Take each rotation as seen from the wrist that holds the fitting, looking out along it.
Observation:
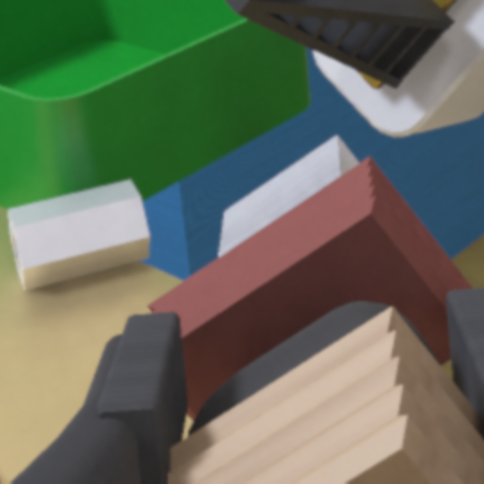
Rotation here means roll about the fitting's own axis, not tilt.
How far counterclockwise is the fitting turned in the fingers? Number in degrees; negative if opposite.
32
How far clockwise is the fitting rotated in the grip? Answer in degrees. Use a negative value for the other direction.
-32
